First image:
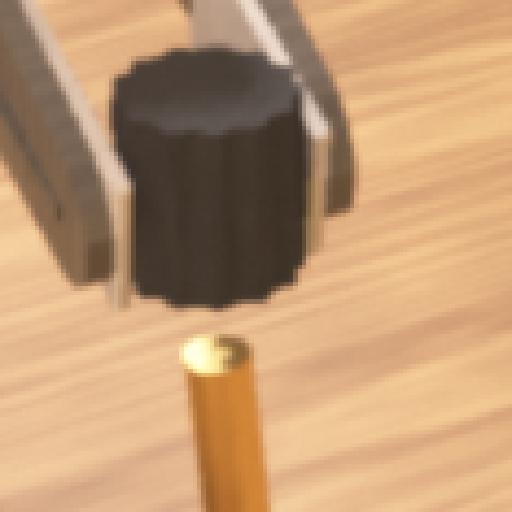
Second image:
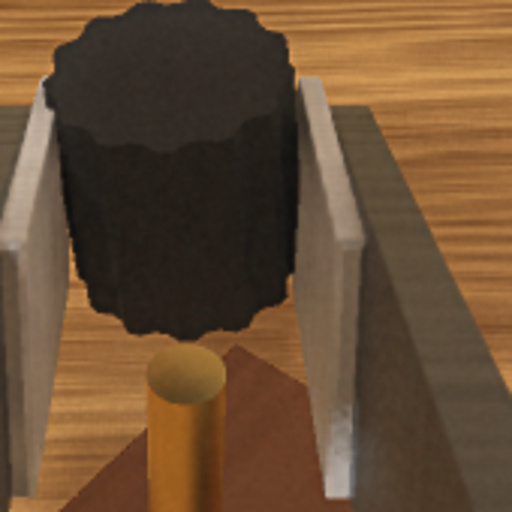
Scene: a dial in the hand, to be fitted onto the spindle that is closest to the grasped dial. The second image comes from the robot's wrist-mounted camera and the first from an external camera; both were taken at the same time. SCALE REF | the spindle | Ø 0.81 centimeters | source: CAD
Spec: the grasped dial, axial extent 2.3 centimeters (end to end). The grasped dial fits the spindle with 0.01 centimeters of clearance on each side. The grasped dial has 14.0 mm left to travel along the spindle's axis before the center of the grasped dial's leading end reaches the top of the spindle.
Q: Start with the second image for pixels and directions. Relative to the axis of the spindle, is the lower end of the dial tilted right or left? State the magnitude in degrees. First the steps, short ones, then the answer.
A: Lower end at [189, 258]
20 mm back along its center line: [171, 94]
If it were straight, that would be at [190, 93]
The difference has a component of 19.2 px left
At about 11.5 px/mm, that's 19.2 / 11.5 = 1.7 mm
Its back end leans asin(1.7 / 20) = 5° that way, so its lower end points right
So: Right, 5 degrees
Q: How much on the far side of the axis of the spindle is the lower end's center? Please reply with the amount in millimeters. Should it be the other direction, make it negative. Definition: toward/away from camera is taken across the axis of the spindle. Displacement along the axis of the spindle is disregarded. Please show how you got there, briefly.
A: The second image: lower end at [189, 258], spindle at [186, 374]
The first image: lower end at [210, 263], spindle at [217, 354]
Let g be the gap along the axis, d the offset away from the second image's camera, and s the offset to the right in the second image
s ≈ 0.3 mm
In the second image it looks 11.0 mm out along the axis: 0.66 g + 0.75 d = 11.0
In the first image it looks 10.4 mm out along the axis: 0.84 g - 0.52 d - 0.16 s = 10.4
Solving: g = 13.9 mm, d = 2.4 mm
So: +2.4
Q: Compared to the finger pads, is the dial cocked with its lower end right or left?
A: Right
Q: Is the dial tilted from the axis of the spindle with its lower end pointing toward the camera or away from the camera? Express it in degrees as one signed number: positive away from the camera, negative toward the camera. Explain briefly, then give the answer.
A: Lower end at [189, 258]
20 mm back along its center line: [171, 94]
If it were straight, that would be at [190, 93]
The difference has a component of 0.3 px toward the camera
At about 7.07 px/mm, that's 0.3 / 7.07 = 0.0 mm
Its back end leans asin(0.0 / 20) = 0° that way
So: 0
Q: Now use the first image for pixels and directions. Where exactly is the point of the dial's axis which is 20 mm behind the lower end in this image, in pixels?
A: [206, 109]
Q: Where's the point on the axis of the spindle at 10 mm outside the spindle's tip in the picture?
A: [209, 282]
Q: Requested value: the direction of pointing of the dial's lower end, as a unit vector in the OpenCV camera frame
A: [0.00, 0.84, 0.54]
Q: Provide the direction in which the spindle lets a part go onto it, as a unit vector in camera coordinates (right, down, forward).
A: [0.08, 0.82, 0.57]
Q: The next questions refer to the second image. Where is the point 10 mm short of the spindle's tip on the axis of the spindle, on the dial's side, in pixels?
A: [186, 305]
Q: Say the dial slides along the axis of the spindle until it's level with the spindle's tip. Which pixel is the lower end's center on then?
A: [188, 356]
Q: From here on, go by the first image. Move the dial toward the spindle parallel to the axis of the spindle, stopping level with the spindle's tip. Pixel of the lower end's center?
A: [223, 364]
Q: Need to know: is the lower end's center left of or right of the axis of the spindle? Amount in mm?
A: Right, 0.4 mm
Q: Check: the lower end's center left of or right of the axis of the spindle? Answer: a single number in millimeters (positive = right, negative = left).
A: +0.4
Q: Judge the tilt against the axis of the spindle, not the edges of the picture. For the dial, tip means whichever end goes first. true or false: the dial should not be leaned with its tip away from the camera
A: false
